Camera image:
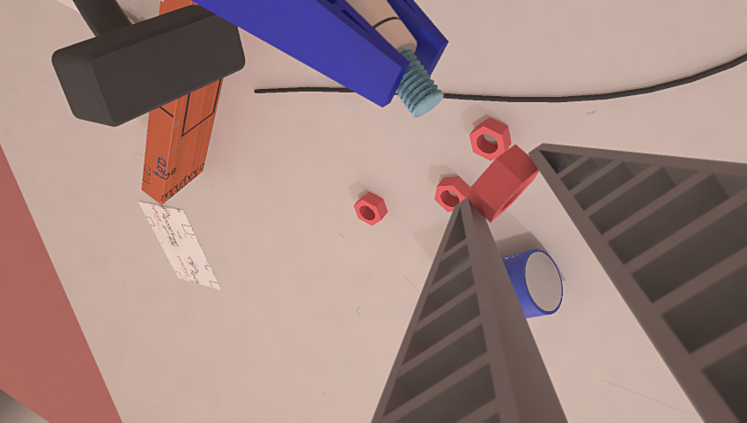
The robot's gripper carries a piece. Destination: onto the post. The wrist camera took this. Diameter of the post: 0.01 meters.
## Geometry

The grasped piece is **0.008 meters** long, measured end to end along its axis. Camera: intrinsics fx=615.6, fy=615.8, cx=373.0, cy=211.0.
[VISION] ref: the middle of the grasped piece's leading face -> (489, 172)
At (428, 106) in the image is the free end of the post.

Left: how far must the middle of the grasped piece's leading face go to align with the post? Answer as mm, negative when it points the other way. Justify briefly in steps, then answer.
Leading end at (489, 172), post at (428, 106)
Gap along the axis ≈ 23.0 mm
Pushed straight on, it lands at (437, 99)
Its miss has a component of 10.9 px right
Scale that way ≈ 3.99 px/mm
Offset = 10.9 / 3.99 = 2.7 mm
Answer: 2.7
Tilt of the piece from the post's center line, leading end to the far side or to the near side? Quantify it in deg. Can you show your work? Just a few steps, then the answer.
If it were straight, the piece would be seen about 82° from end-on
It's seen about 82° from end-on
Its back end leans 82 - 82 = 0°
Answer: 0°
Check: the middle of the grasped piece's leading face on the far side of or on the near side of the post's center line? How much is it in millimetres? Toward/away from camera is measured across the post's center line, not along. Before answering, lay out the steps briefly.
Leading end at (489, 172), post at (428, 106)
Gap along the axis ≈ 23.0 mm
Pushed straight on, it lands at (437, 99)
Its miss has a component of 0.1 px to the near side
Scale that way ≈ 1.07 px/mm
Offset = 0.1 / 1.07 = 0.1 mm
Answer: 0.1 mm to the near side
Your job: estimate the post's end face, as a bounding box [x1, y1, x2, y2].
[412, 93, 444, 118]
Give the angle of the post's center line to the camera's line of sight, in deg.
74
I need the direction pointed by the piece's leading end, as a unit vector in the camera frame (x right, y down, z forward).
[-0.70, -0.68, 0.24]
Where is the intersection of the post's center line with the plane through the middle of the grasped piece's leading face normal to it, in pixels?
(480, 178)
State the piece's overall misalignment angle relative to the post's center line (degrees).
12
